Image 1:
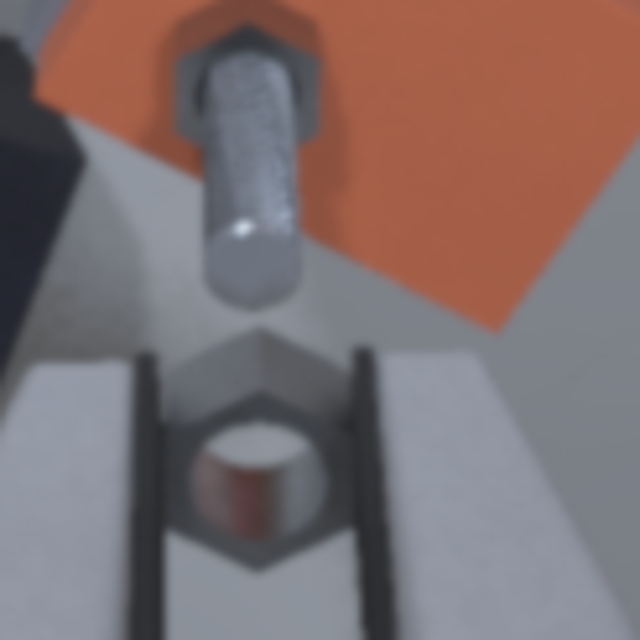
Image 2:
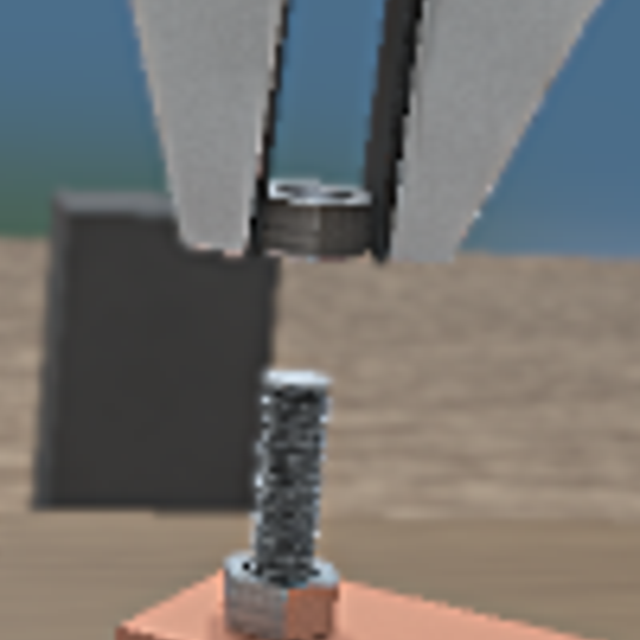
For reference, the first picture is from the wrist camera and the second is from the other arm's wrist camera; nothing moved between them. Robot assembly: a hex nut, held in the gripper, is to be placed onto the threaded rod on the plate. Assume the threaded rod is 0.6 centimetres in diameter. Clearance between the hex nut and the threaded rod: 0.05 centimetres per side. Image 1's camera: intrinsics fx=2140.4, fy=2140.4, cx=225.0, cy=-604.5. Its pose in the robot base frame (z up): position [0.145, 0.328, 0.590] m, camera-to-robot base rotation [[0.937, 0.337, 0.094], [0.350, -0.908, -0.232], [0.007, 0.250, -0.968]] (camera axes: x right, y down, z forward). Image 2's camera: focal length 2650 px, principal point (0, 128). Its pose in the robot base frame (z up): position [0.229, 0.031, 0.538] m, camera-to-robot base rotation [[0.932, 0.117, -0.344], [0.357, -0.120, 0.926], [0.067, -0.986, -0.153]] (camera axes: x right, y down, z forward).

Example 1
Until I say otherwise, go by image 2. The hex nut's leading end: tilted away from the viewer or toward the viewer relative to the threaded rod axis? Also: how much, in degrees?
0°
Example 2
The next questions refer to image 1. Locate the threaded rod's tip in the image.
(252, 270)
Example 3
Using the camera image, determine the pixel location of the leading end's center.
(256, 411)
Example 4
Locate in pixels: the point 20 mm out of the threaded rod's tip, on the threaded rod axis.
(260, 535)
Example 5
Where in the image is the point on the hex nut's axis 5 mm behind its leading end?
(258, 481)
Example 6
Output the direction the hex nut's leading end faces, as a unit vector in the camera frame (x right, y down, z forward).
[-0.01, -0.25, 0.97]
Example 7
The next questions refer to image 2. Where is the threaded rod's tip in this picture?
(298, 377)
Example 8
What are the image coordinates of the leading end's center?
(309, 250)
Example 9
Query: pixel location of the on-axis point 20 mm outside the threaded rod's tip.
(317, 154)
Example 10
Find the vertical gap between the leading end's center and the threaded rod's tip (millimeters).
11.5
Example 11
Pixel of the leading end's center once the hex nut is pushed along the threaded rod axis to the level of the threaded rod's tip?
(298, 377)
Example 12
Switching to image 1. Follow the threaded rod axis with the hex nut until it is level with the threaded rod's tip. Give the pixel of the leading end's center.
(252, 270)
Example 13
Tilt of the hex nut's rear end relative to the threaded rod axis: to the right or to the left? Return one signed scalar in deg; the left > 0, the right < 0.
0
